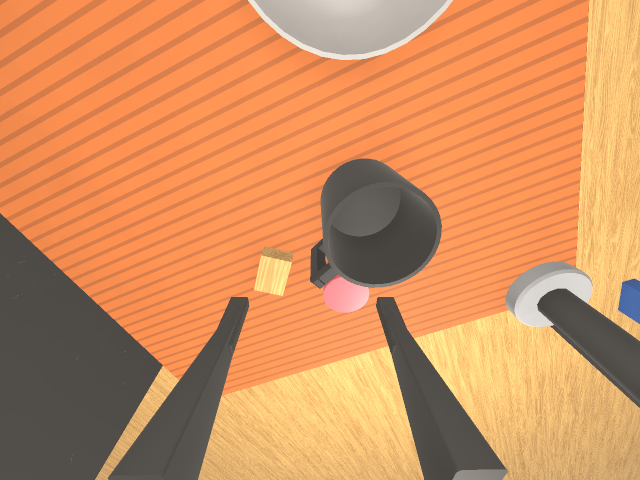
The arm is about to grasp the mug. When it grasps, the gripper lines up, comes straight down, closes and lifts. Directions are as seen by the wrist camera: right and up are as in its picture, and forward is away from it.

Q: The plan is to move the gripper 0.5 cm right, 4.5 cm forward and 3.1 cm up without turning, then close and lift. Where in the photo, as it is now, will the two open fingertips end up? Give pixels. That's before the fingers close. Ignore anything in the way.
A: (274, 242) and (369, 242)

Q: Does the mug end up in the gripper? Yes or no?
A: No

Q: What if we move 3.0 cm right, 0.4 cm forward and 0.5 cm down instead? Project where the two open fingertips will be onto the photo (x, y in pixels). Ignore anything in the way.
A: (306, 308) and (429, 308)

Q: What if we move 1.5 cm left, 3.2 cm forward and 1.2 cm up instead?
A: (239, 272) and (343, 272)

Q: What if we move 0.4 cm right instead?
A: (256, 301) and (383, 301)

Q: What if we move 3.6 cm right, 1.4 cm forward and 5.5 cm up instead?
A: (317, 202) and (431, 203)

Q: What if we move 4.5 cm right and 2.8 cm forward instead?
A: (331, 290) and (435, 291)

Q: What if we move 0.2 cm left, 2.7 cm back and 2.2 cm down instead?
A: (227, 368) and (386, 367)

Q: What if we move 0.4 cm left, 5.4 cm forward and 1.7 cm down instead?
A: (263, 307) and (354, 307)

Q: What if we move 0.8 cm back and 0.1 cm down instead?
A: (244, 307) and (379, 307)
